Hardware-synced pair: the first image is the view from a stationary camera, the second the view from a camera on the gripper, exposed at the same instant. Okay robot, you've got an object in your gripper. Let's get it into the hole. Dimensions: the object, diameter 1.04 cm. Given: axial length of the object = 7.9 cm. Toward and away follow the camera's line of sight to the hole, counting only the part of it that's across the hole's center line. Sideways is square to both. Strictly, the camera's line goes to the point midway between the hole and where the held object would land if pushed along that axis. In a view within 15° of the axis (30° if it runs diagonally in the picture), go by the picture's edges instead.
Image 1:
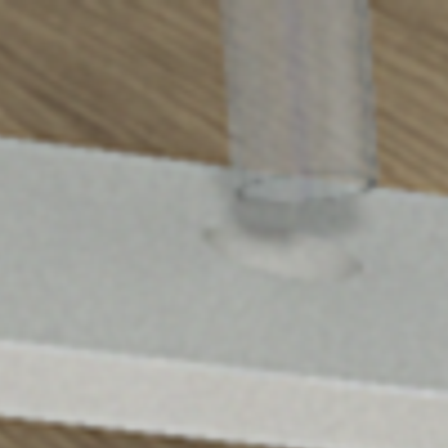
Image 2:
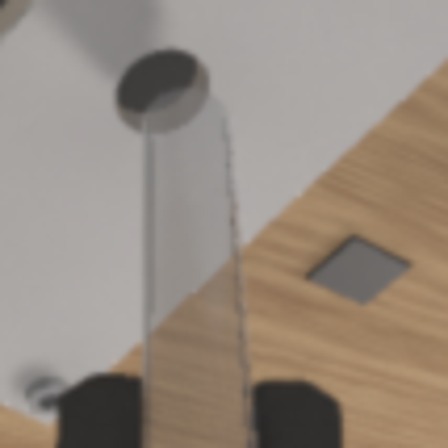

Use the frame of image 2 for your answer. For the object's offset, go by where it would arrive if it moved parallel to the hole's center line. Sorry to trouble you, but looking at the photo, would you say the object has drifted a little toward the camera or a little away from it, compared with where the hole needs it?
away
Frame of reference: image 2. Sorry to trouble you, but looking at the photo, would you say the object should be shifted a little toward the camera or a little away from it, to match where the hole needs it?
toward
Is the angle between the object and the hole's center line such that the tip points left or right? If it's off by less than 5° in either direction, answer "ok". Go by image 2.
Right
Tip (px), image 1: (306, 187)
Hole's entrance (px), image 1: (282, 251)
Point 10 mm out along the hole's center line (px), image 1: (311, 116)
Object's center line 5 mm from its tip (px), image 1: (301, 116)
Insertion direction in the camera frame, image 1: [-0.19, 0.85, 0.48]
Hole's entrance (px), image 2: (162, 92)
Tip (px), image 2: (187, 124)
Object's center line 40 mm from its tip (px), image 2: (197, 394)
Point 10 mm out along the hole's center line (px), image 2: (187, 139)
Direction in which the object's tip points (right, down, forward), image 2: [0.01, -0.74, 0.68]
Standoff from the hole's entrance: 0.54 cm
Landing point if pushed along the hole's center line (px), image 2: (173, 99)
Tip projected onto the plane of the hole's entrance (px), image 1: (290, 260)
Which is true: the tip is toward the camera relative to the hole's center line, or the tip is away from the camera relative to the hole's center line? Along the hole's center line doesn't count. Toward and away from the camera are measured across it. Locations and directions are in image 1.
Toward
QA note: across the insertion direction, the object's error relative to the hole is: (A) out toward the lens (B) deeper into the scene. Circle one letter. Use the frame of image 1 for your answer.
A
